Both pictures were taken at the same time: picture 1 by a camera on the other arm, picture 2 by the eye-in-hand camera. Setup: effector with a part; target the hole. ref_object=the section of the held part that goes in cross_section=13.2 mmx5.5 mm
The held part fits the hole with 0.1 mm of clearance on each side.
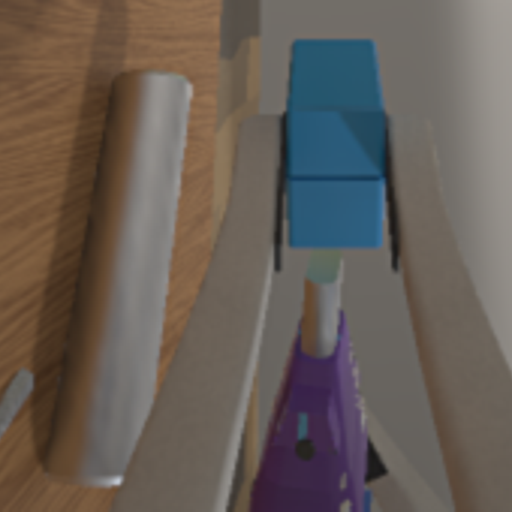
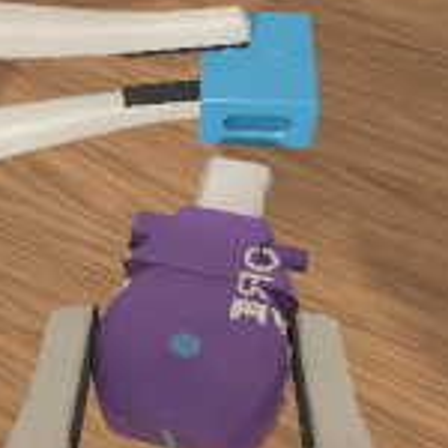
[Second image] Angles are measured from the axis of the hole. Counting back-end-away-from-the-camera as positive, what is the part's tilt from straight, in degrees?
3 degrees
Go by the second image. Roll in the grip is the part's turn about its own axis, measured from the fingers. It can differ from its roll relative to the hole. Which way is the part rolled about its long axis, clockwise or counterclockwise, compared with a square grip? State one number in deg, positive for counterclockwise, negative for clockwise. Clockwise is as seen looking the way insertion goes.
7
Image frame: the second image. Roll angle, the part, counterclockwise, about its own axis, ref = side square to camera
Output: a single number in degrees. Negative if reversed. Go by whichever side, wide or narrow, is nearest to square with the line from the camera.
10
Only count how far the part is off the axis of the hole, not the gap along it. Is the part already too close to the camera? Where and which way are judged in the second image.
No
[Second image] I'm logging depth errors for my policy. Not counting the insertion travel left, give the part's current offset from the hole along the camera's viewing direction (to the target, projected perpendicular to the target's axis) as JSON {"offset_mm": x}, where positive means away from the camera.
{"offset_mm": 1.3}
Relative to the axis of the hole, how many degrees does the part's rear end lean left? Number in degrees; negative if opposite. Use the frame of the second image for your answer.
13
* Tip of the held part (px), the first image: (324,263)
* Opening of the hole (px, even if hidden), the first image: (334,201)
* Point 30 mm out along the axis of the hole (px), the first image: (333,358)
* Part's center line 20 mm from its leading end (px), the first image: (316,390)
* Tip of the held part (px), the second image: (239,167)
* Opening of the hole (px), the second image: (257,125)
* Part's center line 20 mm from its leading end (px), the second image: (214,268)
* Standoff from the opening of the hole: 0.87 cm
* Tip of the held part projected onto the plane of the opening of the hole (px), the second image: (238,129)
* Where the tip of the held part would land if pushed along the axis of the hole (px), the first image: (324,216)
